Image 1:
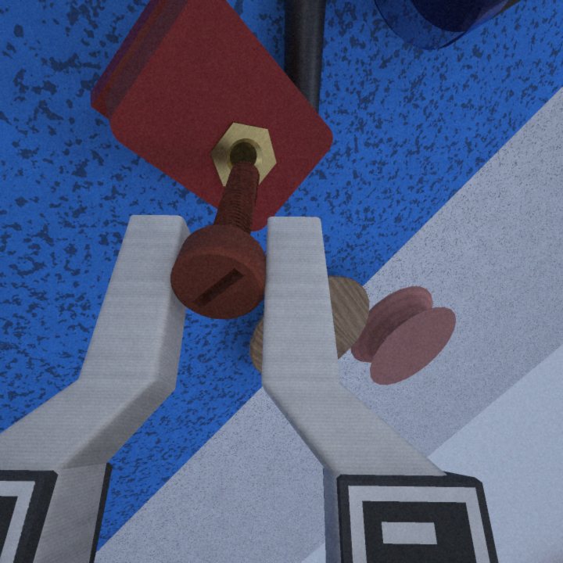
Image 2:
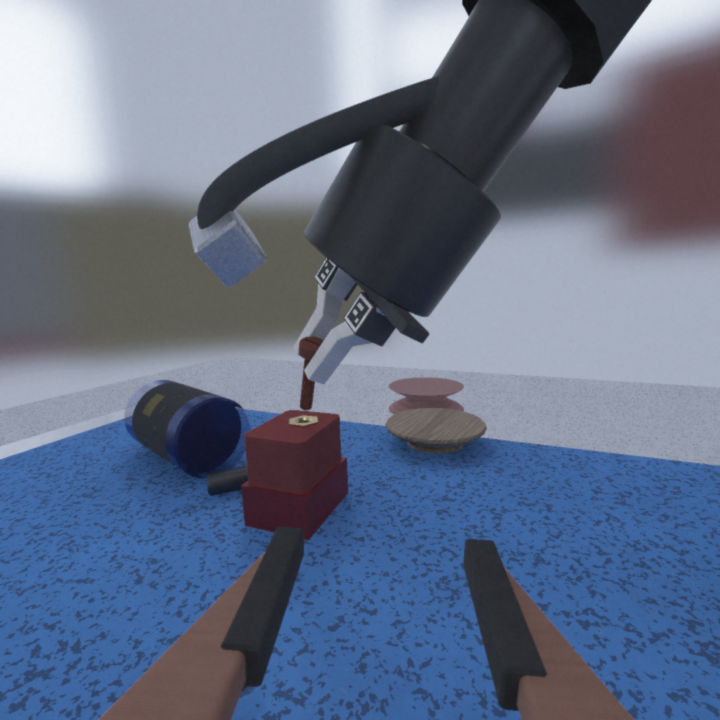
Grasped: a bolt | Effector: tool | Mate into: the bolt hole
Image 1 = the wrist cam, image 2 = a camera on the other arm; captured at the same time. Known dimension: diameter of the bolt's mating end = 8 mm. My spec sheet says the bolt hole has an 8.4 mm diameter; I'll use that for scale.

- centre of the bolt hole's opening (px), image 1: [245, 158]
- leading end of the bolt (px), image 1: [245, 175]
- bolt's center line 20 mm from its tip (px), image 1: [236, 209]
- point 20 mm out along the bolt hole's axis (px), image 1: [271, 182]
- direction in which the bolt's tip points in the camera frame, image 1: [0.01, -0.62, 0.78]
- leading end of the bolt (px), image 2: [305, 406]
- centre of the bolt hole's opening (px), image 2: [303, 420]
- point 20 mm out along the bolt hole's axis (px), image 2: [301, 389]
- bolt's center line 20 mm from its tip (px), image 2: [308, 381]
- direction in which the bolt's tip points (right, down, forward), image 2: [-0.15, 0.83, 0.53]
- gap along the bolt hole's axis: 10 mm
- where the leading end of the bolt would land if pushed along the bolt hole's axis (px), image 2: [306, 421]
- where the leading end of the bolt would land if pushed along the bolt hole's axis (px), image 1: [234, 163]

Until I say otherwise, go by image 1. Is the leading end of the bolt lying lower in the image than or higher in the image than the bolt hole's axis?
lower

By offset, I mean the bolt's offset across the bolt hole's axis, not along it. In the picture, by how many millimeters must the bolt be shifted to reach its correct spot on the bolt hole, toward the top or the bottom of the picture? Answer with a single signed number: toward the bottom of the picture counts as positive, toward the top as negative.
-1 mm

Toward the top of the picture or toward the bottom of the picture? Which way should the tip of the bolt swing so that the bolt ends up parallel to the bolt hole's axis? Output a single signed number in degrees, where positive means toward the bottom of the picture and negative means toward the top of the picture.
1.0

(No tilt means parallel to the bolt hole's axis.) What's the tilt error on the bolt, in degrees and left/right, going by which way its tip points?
24.8° right

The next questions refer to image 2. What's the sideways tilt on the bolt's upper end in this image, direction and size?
Right, 7.2°

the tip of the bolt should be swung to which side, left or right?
right
